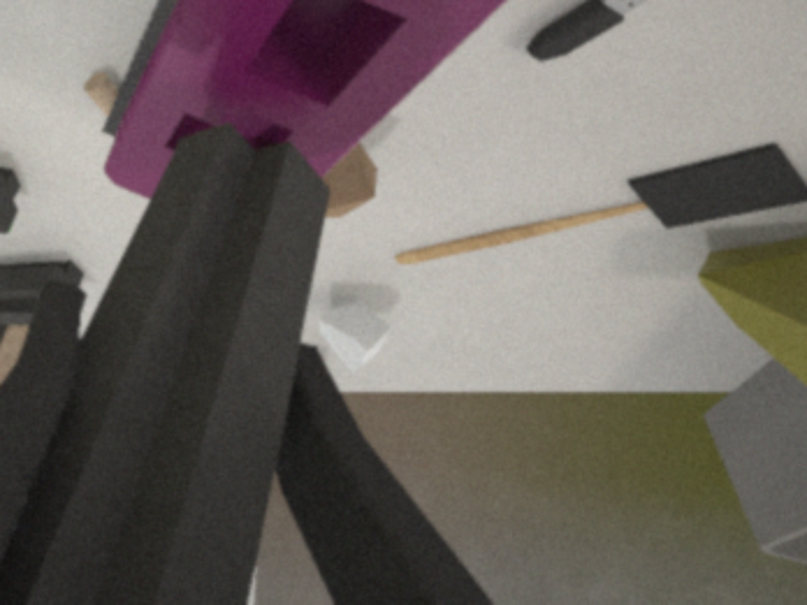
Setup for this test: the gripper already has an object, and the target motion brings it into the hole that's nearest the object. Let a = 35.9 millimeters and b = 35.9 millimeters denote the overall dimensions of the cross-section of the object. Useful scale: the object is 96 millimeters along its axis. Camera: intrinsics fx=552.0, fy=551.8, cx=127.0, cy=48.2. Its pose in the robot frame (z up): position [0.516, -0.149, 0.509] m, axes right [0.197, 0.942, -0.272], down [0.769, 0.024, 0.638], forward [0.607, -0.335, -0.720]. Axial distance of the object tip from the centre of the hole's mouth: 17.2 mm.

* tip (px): [248, 181]
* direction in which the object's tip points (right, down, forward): [0.41, -0.57, 0.71]
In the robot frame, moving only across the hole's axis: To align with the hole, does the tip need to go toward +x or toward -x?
+x
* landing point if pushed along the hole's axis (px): [255, 130]
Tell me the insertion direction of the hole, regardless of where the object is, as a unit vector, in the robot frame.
[0.00, 0.00, -1.00]
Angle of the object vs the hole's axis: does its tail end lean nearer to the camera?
yes
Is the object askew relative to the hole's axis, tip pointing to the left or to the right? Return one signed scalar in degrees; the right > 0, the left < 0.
8
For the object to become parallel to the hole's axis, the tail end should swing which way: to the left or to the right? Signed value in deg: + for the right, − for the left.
8
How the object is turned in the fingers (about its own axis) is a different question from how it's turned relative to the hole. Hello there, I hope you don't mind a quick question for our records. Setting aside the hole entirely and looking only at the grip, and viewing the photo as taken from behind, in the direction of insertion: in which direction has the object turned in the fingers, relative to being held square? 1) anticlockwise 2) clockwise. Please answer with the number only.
2
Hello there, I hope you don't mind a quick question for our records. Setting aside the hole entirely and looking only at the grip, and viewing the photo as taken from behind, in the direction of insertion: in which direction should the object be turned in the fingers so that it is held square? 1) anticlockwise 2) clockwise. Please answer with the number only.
1
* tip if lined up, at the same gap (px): [225, 206]
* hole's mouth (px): [234, 155]
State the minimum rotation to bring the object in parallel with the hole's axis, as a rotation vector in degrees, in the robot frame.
[-8, 4, 0]
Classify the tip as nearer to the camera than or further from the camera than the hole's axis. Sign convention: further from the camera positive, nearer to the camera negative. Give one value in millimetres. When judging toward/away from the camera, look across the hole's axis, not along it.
-12.6
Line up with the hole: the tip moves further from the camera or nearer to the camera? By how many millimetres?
further, 12.6 mm
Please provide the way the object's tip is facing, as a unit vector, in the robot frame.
[0.07, 0.14, -0.99]
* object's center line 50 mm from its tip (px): [177, 384]
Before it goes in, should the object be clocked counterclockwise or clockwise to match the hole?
counterclockwise
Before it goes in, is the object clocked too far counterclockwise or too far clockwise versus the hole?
clockwise
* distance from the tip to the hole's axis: 13.4 mm
